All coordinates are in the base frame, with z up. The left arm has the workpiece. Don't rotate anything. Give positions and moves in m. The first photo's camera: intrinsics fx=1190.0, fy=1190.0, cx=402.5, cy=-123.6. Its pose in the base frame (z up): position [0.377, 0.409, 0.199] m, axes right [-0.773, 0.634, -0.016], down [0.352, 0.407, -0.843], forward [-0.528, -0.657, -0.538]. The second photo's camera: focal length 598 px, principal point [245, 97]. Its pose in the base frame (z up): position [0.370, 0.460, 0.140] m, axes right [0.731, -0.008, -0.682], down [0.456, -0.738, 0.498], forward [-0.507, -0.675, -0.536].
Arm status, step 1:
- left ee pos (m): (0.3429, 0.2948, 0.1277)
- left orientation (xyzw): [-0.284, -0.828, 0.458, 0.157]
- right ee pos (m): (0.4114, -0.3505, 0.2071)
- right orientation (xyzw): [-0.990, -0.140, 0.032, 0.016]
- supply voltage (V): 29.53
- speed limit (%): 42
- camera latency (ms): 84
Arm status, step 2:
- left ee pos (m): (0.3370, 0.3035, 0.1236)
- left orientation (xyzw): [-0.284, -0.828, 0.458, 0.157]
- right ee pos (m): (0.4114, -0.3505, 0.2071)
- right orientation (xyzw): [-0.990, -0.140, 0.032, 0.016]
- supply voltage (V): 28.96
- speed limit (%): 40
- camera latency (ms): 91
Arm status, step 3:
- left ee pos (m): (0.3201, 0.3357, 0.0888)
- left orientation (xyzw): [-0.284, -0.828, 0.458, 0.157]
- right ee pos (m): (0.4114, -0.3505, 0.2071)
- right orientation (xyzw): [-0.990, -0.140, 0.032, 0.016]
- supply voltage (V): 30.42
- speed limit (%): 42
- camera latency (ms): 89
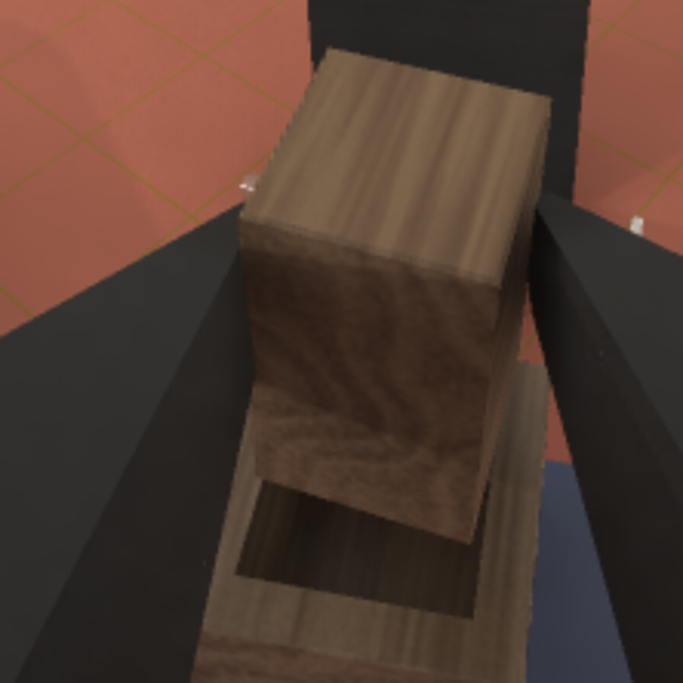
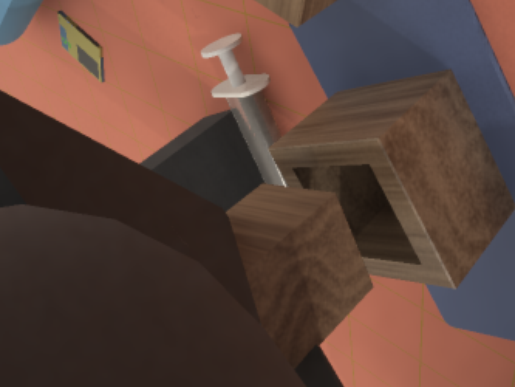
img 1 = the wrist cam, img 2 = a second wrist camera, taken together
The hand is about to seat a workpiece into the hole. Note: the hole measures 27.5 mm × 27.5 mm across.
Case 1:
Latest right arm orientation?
[-0.990, -0.140, 0.032, 0.016]

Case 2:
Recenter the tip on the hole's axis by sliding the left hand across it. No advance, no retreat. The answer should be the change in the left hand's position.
(0.0035, 0.0005, 0.0000)

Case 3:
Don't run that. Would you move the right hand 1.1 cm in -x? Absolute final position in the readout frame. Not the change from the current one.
(0.4004, -0.3505, 0.2071)
